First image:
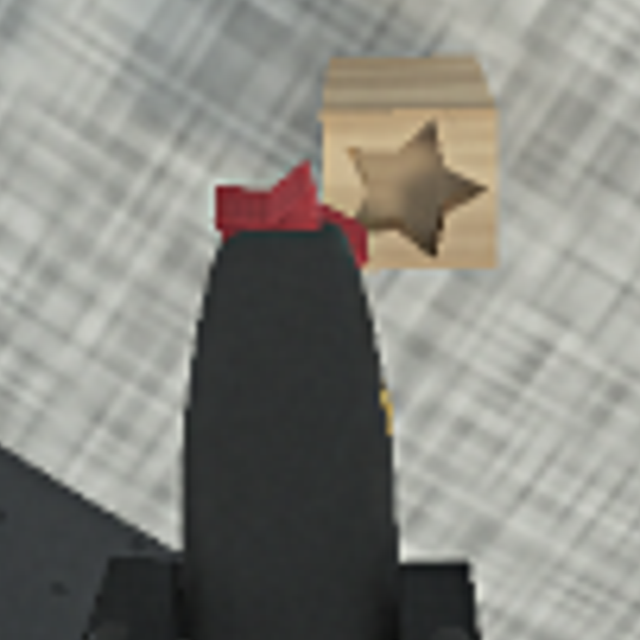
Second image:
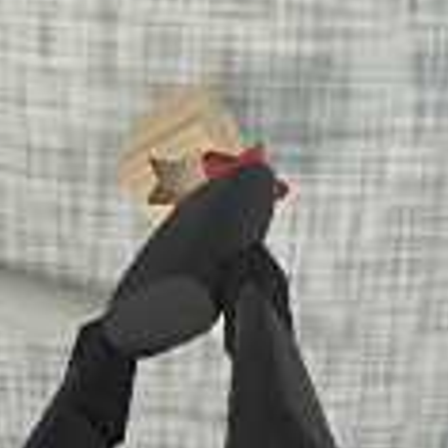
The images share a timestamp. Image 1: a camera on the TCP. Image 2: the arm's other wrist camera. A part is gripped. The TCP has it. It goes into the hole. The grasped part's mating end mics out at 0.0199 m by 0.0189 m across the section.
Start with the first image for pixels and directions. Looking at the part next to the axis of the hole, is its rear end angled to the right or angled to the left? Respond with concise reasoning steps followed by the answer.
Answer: Leading end at [284, 223]
50 mm back along its center line: [287, 466]
If it were straight, that would be at [255, 374]
The difference has a component of 34.4 px to the right
At about 10.18 px/mm, that's 34.4 / 10.18 = 3.4 mm
Its rear end leans asin(3.4 / 50) = 4° that way, so its leading end points to the left
So: right
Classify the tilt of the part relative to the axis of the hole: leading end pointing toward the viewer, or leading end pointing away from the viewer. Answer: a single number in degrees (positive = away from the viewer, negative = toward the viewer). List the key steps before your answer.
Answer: If it were straight, the part would be seen about 18° from end-on
It's seen about 30° from end-on
Its rear end leans 30 - 18 = 12° away from the viewer, so its leading end points toward the viewer
So: -12
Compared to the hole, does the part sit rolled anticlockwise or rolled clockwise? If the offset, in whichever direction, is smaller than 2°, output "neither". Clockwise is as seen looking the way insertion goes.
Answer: neither
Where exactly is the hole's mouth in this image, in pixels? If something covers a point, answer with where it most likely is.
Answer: [410, 191]
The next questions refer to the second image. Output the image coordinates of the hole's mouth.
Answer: [182, 184]
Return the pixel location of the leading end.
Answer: [243, 179]
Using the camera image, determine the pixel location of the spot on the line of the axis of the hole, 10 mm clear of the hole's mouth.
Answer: [180, 201]
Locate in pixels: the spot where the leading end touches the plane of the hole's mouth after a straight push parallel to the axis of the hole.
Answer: [242, 153]
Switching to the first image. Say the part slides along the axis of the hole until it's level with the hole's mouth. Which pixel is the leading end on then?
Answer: [290, 190]
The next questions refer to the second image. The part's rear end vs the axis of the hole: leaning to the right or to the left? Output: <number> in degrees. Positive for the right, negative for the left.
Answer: -9
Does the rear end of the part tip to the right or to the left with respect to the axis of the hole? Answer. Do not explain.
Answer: left
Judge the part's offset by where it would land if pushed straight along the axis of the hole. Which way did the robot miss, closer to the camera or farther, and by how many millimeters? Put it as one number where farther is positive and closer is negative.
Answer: -9.0 mm
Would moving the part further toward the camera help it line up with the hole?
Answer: No
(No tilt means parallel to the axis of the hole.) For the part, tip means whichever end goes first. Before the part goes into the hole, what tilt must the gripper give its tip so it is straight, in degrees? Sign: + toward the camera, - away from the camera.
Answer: +9°
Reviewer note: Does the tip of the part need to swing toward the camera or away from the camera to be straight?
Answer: The tip needs to swing 9° toward the camera.
